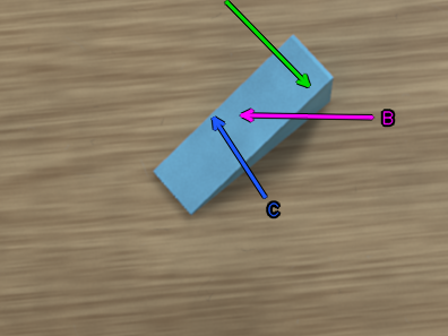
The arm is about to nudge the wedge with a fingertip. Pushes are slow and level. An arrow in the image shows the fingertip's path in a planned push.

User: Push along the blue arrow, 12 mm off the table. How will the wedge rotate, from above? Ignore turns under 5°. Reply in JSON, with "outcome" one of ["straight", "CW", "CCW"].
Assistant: {"outcome": "CW"}
